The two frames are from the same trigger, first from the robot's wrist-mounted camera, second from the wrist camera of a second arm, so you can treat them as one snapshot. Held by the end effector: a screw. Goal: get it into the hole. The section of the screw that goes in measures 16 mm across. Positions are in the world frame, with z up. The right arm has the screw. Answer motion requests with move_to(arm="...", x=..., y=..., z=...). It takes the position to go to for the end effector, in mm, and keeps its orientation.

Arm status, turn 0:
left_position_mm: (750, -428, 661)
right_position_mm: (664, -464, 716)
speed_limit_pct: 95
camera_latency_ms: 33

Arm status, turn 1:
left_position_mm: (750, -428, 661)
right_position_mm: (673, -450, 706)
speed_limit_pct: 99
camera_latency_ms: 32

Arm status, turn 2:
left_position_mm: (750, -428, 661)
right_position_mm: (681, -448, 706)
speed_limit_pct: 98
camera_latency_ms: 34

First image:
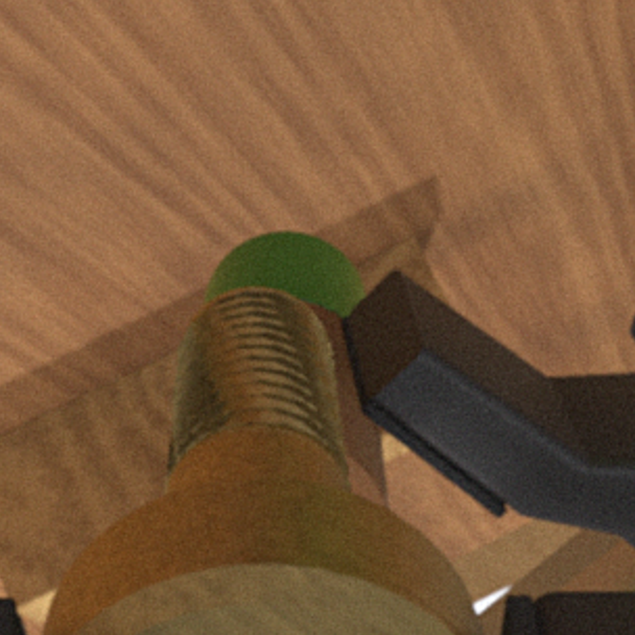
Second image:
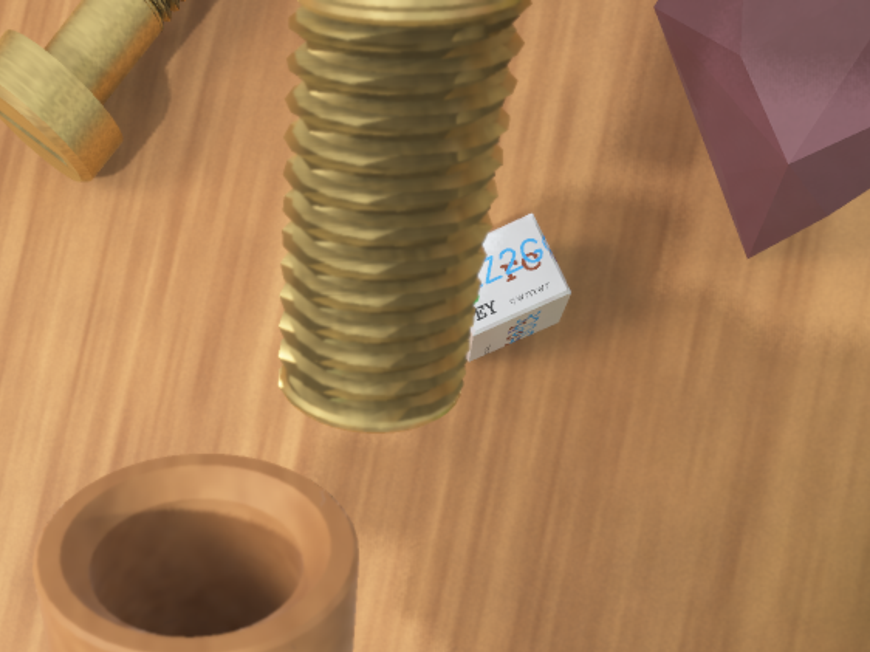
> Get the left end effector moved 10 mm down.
move_to(arm="left", x=750, y=-428, z=651)
